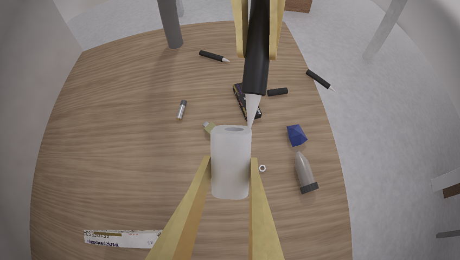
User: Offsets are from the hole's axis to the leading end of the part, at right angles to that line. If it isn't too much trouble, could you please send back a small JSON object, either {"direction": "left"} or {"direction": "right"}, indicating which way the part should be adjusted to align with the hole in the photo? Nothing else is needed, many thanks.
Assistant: {"direction": "left"}

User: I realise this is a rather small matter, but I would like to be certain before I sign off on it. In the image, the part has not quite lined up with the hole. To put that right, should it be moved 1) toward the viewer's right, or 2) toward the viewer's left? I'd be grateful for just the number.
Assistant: 2

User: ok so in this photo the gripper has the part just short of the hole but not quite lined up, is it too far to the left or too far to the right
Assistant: too far to the right

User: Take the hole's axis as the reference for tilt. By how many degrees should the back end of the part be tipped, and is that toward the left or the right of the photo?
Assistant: 5.4°, toward the left.

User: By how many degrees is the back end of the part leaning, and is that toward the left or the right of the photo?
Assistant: 5.4°, toward the right.

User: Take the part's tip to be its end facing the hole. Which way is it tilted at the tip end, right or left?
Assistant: left
